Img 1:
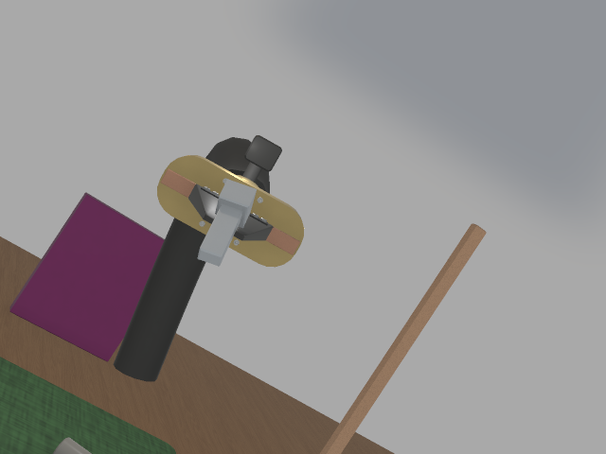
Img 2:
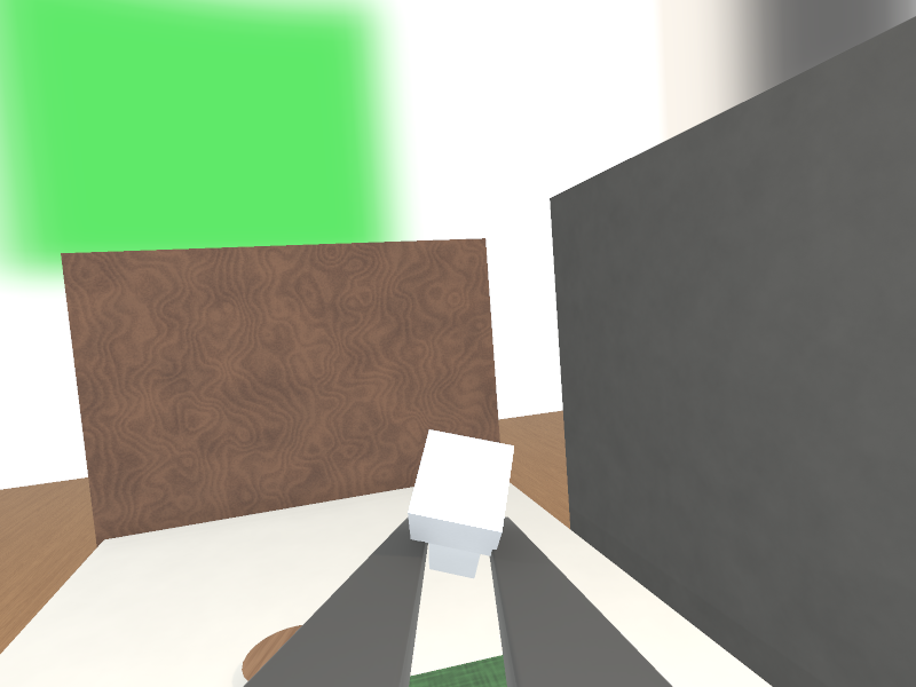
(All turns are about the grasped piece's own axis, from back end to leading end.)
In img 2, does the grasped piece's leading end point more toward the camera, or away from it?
Away
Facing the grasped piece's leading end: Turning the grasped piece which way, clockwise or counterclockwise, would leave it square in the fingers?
Clockwise
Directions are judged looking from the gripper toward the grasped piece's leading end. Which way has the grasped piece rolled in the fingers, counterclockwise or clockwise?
Clockwise
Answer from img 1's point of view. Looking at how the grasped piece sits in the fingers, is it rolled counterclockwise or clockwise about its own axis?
Counterclockwise
